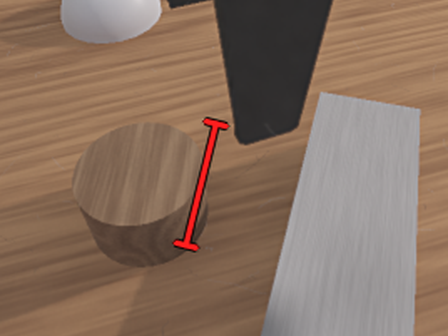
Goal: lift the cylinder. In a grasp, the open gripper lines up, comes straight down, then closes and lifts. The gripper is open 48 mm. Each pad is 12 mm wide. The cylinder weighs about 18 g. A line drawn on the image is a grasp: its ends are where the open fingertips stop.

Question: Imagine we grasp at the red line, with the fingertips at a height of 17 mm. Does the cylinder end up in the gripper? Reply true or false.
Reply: false
